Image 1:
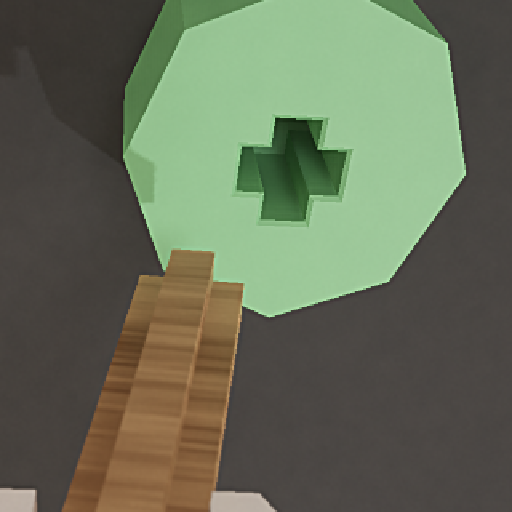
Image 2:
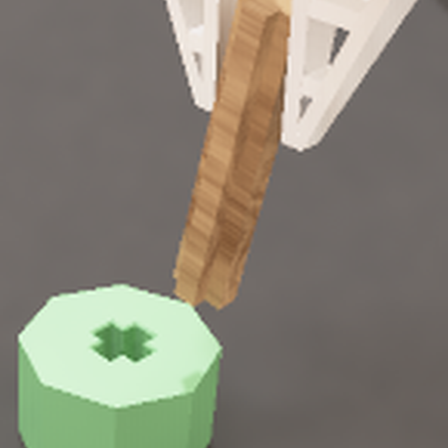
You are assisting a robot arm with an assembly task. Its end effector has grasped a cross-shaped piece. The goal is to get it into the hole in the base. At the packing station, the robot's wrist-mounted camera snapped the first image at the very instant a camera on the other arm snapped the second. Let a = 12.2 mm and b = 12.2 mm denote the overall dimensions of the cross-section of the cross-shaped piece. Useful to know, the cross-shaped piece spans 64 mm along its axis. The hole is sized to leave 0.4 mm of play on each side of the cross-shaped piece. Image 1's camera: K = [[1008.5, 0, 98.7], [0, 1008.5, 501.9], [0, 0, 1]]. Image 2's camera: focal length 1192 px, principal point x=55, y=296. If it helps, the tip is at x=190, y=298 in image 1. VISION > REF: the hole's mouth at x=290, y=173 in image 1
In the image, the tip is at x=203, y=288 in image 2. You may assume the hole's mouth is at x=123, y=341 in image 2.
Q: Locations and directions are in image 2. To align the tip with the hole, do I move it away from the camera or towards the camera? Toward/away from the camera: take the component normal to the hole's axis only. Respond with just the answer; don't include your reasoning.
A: away
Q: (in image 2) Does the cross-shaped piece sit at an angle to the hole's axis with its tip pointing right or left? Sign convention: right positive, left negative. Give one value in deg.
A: -6
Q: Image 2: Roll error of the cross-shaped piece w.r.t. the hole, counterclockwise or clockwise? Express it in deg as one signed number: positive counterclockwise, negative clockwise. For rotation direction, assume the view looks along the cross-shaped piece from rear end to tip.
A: 2
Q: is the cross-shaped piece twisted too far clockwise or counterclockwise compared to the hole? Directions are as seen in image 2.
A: counterclockwise
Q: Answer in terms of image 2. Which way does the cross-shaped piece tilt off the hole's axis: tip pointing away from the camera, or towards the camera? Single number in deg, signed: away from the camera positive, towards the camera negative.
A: 6
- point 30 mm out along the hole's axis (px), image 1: x=325, y=288
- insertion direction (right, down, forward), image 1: [0.03, -0.64, 0.77]
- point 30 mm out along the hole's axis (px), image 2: x=130, y=218
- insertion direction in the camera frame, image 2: [-0.01, 0.82, 0.57]
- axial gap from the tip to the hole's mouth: 16 mm
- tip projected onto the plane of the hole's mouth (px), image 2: x=197, y=350
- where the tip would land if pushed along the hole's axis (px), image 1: x=185, y=239
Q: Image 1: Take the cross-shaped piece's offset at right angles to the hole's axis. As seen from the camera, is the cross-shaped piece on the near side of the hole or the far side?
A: far
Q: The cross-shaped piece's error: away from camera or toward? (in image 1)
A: Away from the camera.
